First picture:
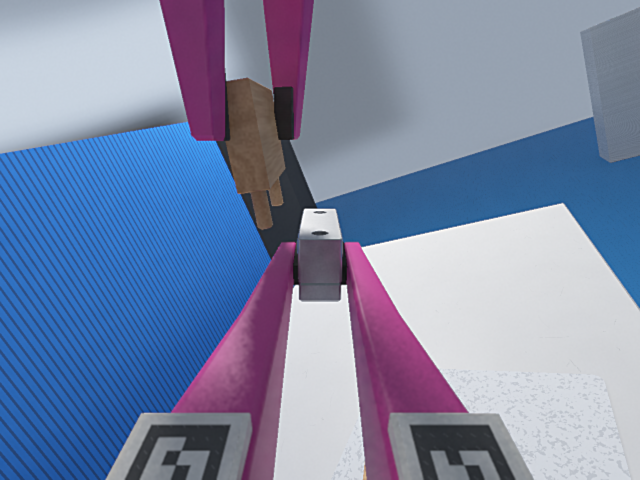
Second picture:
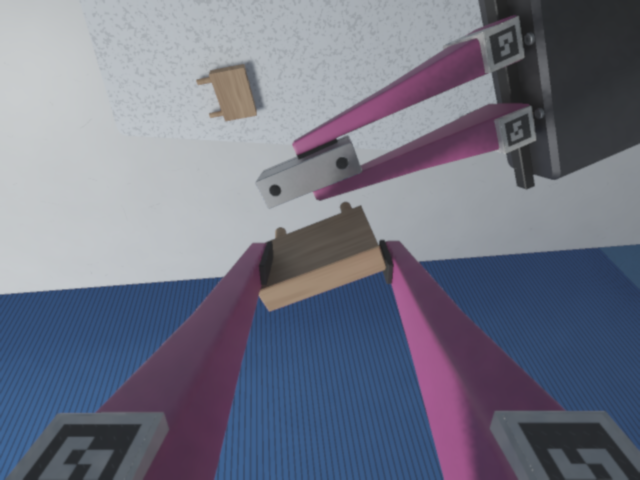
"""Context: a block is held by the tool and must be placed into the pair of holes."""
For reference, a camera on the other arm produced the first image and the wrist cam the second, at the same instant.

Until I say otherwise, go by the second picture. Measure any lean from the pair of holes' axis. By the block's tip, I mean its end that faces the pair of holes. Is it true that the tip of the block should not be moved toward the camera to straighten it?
Yes

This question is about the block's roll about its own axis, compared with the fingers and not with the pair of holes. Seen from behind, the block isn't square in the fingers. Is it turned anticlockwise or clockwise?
anticlockwise

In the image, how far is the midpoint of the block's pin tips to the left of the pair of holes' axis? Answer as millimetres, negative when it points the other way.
-4.5

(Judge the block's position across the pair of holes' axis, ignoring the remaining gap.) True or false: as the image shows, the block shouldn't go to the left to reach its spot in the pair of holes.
False

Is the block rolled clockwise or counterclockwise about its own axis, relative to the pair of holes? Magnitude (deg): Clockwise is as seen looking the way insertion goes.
clockwise, 1°

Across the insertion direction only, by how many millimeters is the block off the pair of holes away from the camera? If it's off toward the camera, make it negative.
+20.9 mm

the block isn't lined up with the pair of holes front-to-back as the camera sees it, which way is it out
back, away from the camera

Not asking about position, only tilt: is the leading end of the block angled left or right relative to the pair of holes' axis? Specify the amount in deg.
left, 6°

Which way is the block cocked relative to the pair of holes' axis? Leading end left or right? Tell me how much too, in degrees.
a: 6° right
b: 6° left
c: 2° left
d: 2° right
b
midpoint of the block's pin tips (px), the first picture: x=272, y=214
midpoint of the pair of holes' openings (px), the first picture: x=320, y=221
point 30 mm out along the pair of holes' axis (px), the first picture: x=320, y=145
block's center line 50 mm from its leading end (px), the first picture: x=247, y=88
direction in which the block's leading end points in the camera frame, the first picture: [0.14, 0.93, 0.33]
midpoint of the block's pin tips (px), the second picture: x=312, y=218
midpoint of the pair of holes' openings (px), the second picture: x=308, y=177
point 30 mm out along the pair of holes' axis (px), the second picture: x=305, y=196
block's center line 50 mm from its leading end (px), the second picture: x=321, y=279
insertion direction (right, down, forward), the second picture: [0.01, -0.43, 0.90]
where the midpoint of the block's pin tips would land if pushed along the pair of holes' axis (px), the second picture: x=312, y=217
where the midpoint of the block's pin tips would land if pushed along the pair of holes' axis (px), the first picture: x=272, y=217

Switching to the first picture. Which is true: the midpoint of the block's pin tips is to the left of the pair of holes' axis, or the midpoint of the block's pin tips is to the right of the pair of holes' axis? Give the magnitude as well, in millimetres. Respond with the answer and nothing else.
left, 19.9 mm

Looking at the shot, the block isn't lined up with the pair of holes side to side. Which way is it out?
Left
